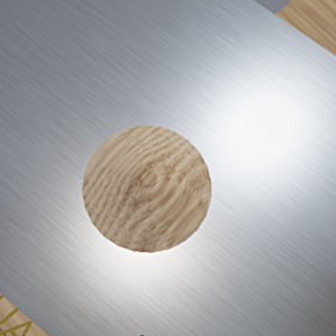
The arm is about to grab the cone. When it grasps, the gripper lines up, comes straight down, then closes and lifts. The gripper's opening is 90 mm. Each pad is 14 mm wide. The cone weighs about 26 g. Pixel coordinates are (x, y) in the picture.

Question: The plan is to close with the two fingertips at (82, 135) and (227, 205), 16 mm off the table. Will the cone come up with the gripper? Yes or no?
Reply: No
